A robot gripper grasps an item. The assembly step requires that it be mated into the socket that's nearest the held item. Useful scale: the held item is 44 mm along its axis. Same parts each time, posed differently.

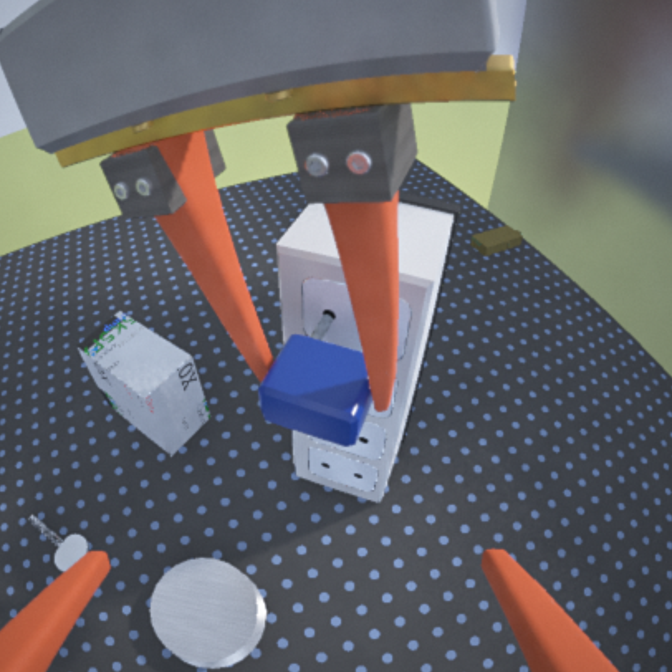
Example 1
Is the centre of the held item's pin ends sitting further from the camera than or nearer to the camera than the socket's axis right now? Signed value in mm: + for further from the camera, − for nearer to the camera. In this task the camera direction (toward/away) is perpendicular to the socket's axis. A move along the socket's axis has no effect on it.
0

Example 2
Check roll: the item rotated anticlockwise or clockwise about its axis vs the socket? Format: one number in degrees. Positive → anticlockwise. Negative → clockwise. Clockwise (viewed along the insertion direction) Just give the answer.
0

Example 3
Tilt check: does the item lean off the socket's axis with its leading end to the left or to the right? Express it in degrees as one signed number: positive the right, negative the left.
0
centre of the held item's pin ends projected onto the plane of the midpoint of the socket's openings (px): [353, 322]

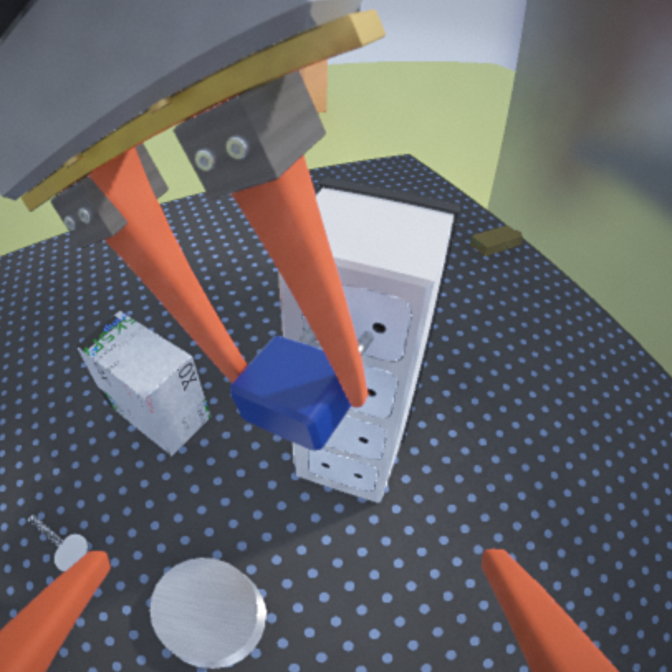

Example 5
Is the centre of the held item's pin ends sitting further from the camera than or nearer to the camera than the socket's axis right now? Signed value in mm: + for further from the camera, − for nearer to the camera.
-1

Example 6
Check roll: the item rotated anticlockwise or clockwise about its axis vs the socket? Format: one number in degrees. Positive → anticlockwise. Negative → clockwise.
10

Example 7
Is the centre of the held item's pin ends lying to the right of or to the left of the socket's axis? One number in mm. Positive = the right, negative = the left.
-2

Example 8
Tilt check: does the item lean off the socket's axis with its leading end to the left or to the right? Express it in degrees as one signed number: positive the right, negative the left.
9
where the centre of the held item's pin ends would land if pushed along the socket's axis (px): [350, 316]

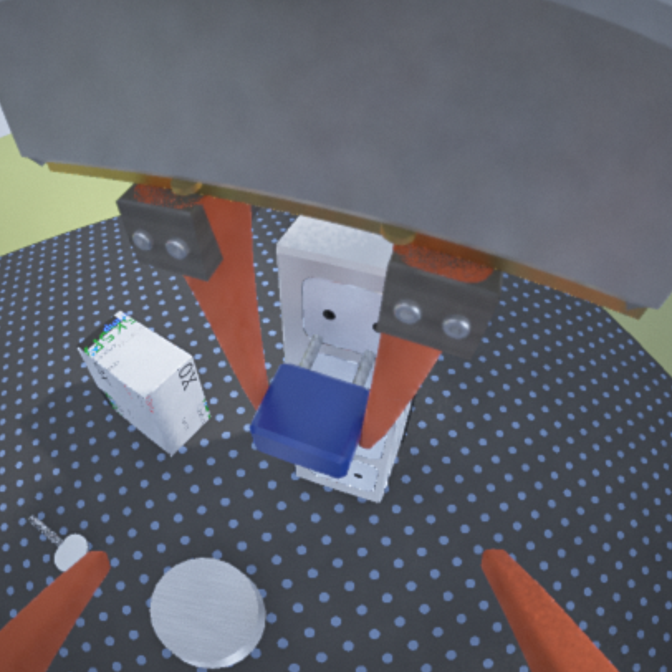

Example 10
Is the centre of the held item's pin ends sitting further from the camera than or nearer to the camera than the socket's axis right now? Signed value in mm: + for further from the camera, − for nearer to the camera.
2

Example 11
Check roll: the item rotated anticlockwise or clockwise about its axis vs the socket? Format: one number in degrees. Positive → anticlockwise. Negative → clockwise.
-3
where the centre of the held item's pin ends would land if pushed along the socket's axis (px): [353, 326]

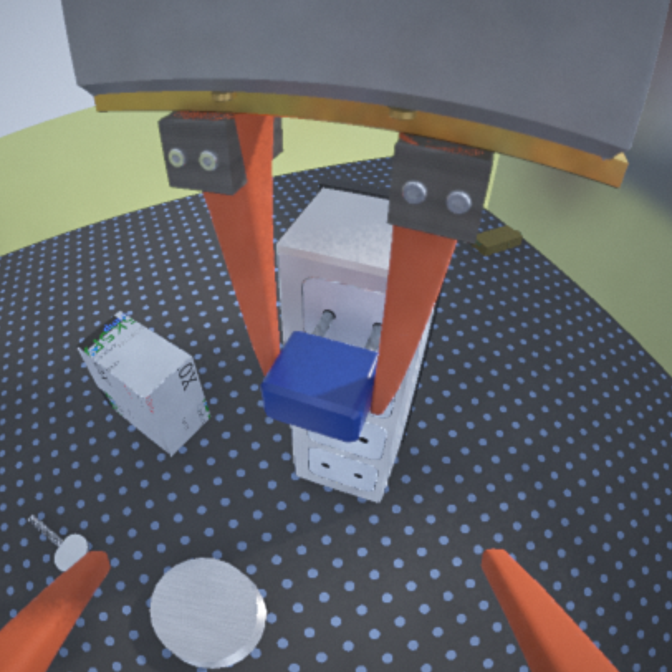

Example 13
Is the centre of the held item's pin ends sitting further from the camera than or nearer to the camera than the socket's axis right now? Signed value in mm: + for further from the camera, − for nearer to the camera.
0

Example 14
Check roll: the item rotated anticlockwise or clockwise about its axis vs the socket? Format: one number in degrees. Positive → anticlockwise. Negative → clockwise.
0

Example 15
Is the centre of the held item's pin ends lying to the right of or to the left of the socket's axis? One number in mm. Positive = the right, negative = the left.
0

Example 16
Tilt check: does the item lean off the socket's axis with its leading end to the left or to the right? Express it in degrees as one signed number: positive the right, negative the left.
0
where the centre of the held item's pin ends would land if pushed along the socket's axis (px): [353, 321]
